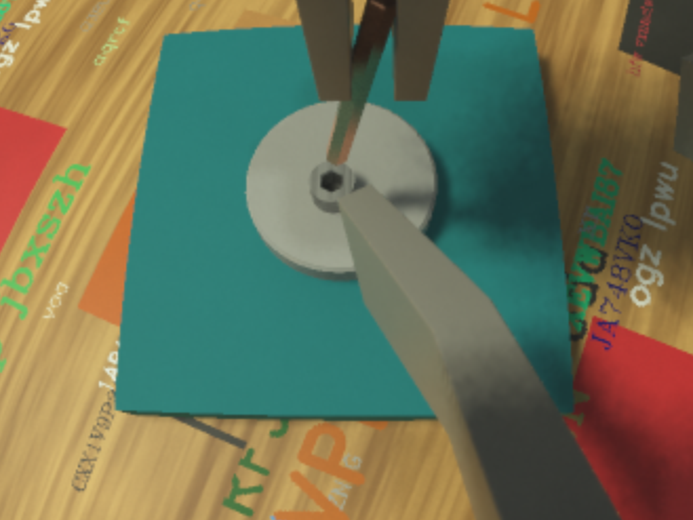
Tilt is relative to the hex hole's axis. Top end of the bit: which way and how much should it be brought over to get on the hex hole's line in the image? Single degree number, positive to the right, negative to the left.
-11°
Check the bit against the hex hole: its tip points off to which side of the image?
Left
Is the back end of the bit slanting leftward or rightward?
It slants rightward.
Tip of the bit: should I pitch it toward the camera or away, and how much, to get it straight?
Toward, 2°
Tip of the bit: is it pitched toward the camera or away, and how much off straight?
Away, 2°
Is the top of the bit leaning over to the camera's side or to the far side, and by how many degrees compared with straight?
To the camera's side, 2 degrees.
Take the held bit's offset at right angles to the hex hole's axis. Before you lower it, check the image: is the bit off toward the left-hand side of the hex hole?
No
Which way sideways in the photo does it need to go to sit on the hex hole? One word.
left
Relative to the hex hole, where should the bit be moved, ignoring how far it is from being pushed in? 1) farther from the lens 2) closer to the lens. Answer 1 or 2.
1
